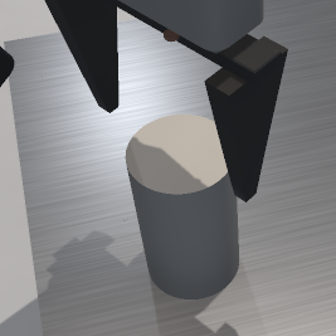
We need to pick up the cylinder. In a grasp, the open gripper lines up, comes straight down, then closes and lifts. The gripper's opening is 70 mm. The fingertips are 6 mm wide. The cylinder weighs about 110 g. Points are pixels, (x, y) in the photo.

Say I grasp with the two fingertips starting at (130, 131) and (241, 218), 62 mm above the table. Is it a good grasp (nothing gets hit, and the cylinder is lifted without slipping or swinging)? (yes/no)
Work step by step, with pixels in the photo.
Way in: clear.
The fingers overlap it by 14 mm from their tips.
Width at the pads: 44 mm
Once gripped, the pads press on it head-on.
Weight: about 110 g
Center of mass: (187, 211), 1 mm horizontally from the middle of where it's gripped
The pads can hold that.
Answer: yes
